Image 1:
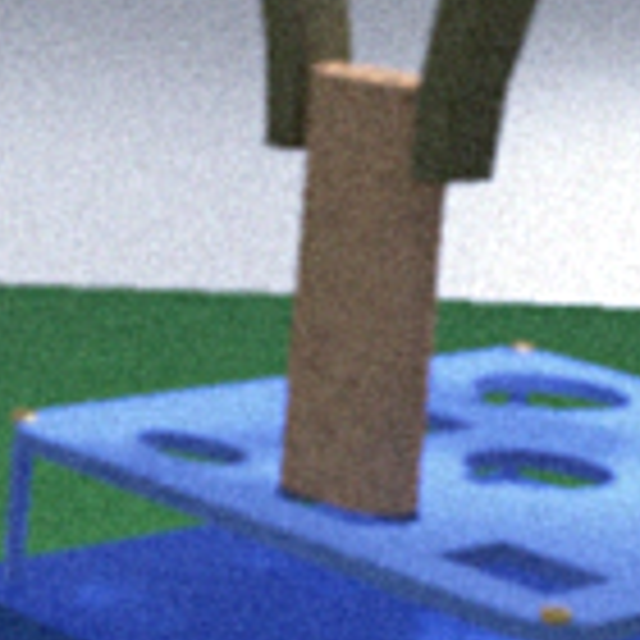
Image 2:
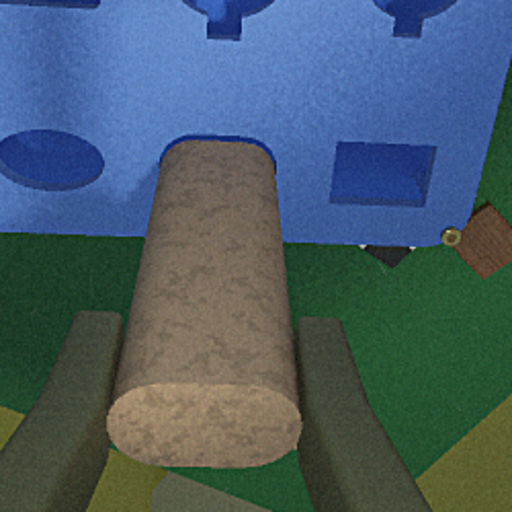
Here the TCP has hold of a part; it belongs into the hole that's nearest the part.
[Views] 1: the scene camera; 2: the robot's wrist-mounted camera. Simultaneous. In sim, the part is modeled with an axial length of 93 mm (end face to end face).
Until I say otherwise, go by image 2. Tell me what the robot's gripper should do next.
It's lined up and straight, so push it straight in.

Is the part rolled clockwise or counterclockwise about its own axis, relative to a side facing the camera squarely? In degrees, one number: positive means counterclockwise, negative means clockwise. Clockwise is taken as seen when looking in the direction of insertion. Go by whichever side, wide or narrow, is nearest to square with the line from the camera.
0
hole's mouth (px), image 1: [347, 503]
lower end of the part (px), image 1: [347, 493]
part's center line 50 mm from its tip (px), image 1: [367, 271]
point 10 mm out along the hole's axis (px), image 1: [351, 459]
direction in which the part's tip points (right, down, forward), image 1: [-0.08, 0.99, 0.11]
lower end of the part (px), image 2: [217, 172]
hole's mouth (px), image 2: [218, 168]
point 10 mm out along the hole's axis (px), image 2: [217, 184]
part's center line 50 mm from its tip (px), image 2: [212, 275]
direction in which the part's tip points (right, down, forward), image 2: [-0.03, -0.46, 0.89]
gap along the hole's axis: 2 mm
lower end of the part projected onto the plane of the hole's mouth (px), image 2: [218, 168]
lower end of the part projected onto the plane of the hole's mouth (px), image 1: [347, 503]
